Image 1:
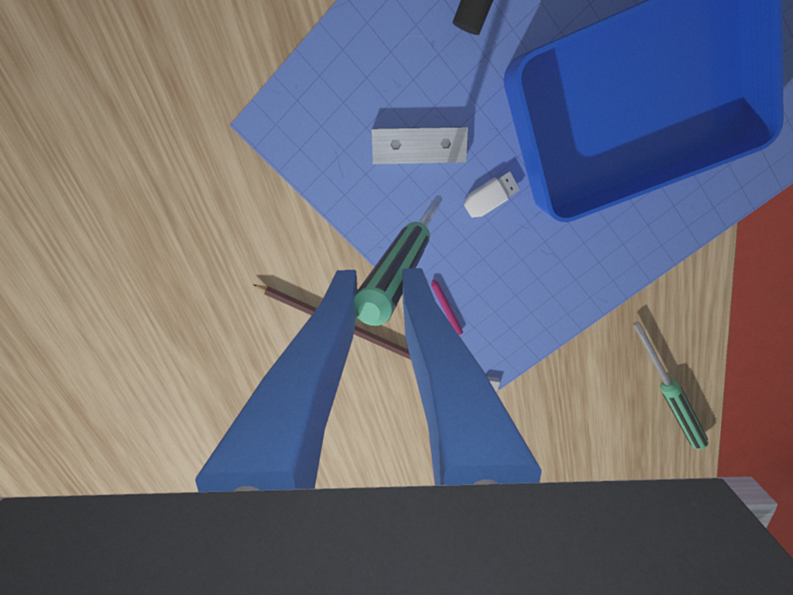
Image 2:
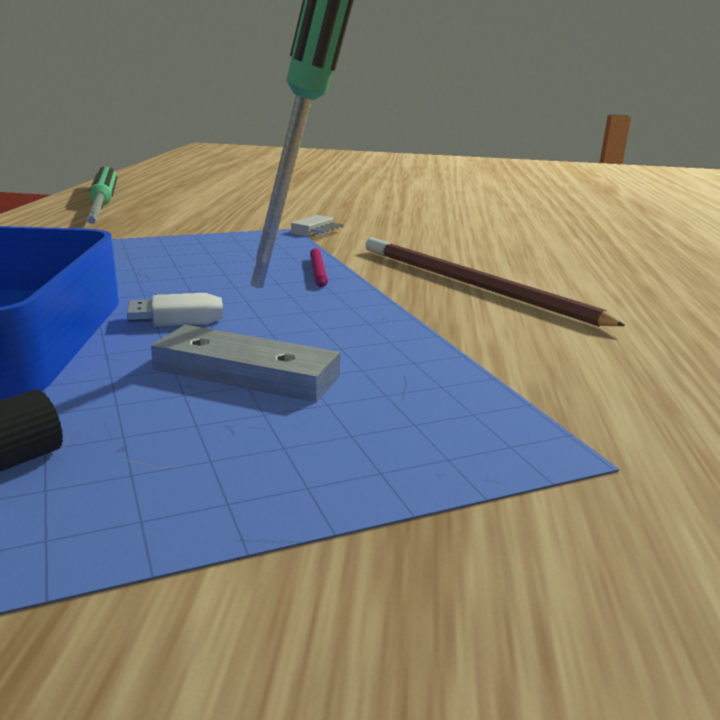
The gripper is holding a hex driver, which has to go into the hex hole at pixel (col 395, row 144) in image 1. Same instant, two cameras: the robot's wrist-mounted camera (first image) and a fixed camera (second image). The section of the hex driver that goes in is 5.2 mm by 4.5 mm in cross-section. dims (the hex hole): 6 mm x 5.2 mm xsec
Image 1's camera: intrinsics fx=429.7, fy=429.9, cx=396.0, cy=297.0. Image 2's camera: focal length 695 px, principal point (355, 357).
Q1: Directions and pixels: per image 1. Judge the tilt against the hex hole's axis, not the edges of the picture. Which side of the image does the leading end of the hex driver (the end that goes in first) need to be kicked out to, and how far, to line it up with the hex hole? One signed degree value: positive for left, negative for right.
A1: 14.8°
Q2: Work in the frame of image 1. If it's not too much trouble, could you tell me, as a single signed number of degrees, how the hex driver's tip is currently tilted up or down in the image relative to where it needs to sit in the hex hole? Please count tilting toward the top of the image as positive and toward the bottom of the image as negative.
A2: +2.3°
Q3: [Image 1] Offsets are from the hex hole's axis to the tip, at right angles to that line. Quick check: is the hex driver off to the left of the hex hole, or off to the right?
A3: It's off to the right.
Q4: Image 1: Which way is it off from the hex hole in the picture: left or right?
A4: Right
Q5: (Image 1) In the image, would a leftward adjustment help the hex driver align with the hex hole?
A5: Yes
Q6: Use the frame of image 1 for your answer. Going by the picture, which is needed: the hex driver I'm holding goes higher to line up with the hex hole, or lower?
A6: higher
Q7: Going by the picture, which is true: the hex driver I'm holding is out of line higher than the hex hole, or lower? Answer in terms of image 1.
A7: lower
